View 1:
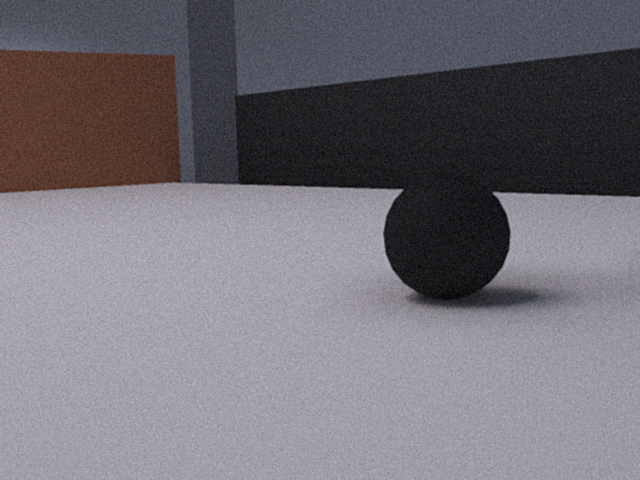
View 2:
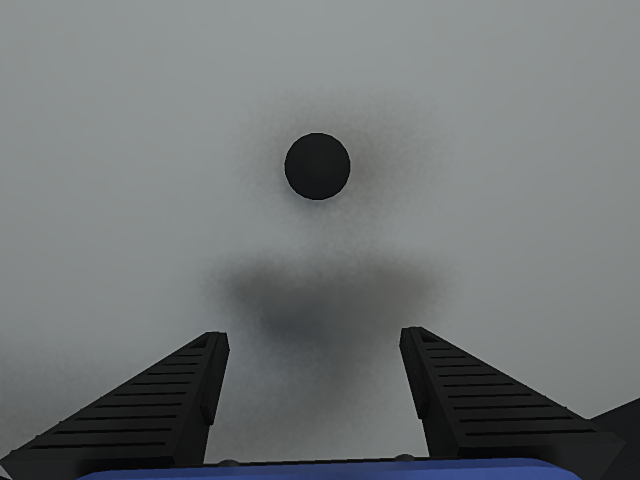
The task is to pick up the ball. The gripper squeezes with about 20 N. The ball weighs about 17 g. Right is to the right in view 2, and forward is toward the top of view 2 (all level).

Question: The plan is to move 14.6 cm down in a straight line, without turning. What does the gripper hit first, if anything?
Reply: The table
